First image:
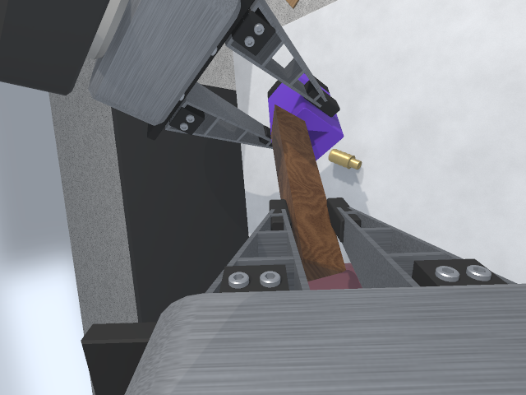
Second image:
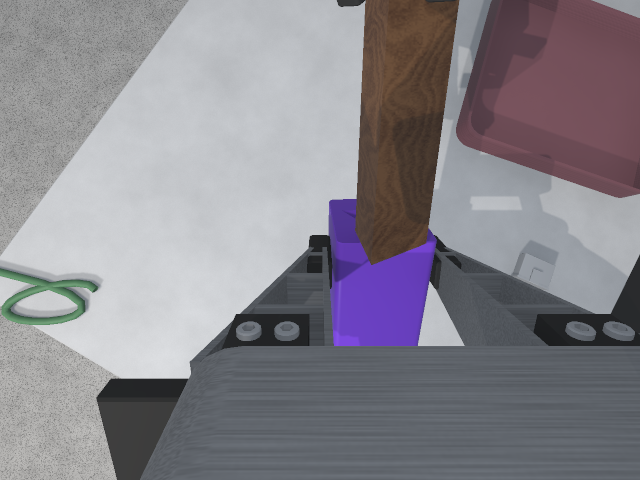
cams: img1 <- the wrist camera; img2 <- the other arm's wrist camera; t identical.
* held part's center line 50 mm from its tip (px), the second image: (396, 95)
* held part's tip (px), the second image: (383, 247)
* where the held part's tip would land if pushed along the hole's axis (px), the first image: (283, 119)
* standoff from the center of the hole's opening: 0.8 mm
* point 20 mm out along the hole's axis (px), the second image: (381, 171)
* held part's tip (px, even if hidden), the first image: (283, 119)

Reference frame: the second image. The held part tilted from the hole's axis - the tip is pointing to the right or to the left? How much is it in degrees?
right, 1 degree
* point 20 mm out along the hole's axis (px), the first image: (311, 157)
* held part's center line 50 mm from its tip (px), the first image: (293, 171)
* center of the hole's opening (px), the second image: (377, 218)
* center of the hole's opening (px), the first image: (307, 139)

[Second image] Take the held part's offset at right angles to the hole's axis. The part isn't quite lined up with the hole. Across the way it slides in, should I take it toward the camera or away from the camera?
away
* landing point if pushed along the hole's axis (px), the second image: (383, 249)

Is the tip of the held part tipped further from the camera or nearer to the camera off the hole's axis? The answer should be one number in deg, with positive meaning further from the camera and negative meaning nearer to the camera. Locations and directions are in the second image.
-3

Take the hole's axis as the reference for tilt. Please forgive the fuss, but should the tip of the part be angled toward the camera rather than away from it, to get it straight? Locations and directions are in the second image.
No

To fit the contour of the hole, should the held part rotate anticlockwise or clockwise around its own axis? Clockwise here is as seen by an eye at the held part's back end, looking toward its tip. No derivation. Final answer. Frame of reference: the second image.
anticlockwise

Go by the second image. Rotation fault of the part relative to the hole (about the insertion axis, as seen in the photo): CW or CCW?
CW
